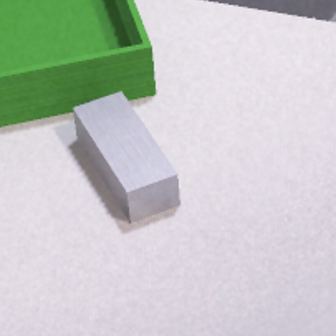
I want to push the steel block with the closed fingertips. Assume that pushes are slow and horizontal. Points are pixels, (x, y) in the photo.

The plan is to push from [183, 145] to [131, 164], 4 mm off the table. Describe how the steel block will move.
It slides along with almost no turn.
